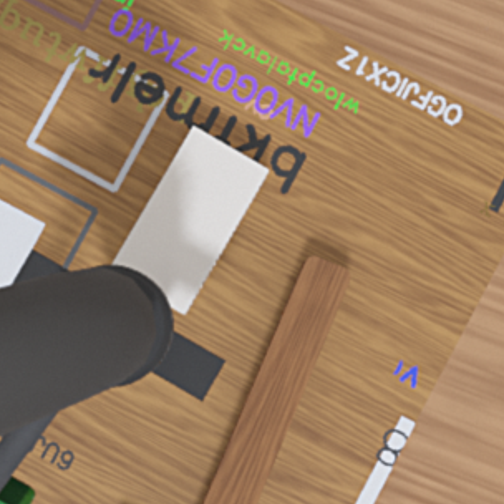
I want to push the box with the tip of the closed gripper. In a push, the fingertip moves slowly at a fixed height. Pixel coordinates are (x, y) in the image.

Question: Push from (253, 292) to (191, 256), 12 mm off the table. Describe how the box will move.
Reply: It slides, and turns clockwise by about 25° (seen from above).
